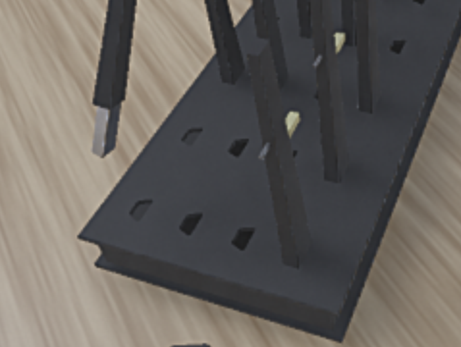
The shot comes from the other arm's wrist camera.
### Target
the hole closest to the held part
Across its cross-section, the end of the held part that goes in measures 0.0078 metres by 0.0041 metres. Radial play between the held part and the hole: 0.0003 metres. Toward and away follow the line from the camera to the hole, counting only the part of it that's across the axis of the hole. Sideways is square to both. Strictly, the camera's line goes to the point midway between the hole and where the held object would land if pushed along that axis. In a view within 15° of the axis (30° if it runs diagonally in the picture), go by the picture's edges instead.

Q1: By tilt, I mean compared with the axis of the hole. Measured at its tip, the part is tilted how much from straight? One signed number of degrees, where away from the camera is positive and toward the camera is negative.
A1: -11°

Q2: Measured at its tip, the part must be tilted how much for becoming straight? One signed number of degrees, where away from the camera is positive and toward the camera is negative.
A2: +11°

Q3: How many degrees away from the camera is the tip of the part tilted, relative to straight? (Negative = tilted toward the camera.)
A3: -11°

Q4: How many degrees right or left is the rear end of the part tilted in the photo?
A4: 28° right.

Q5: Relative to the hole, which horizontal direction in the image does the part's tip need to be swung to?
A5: Right

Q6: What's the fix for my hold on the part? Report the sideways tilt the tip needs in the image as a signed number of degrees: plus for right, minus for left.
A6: 28°

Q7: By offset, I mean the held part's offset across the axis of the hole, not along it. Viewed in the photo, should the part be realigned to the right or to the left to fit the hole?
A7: Right

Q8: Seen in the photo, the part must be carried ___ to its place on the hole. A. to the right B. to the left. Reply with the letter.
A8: A

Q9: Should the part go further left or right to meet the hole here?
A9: right

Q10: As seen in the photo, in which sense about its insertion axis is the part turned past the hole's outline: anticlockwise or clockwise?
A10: anticlockwise

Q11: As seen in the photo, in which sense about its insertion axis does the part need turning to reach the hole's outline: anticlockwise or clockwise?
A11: clockwise

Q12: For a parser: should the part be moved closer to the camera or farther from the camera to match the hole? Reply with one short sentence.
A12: It should be moved closer to the camera.

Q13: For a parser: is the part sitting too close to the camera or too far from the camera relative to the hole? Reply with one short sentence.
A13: It is too far from the camera.

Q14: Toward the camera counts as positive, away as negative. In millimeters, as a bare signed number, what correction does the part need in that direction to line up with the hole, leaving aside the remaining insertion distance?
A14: 3.5
